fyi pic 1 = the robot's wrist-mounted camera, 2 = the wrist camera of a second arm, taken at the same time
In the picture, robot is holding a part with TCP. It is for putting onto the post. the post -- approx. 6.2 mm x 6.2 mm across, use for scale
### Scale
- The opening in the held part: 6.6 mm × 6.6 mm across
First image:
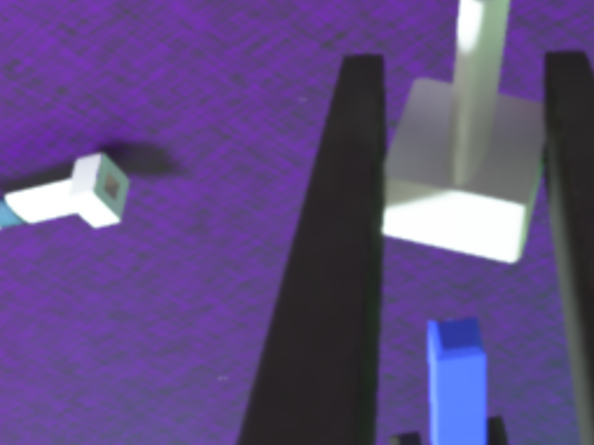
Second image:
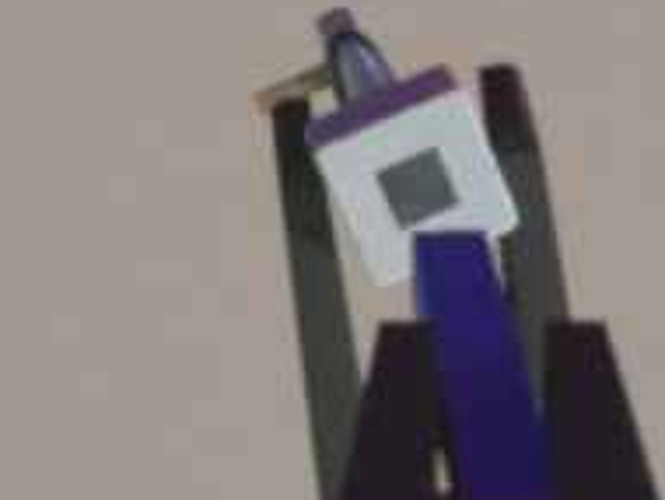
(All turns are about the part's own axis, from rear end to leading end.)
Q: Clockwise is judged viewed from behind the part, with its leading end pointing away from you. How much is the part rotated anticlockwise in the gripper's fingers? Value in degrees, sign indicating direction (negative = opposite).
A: -14

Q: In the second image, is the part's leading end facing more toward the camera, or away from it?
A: toward
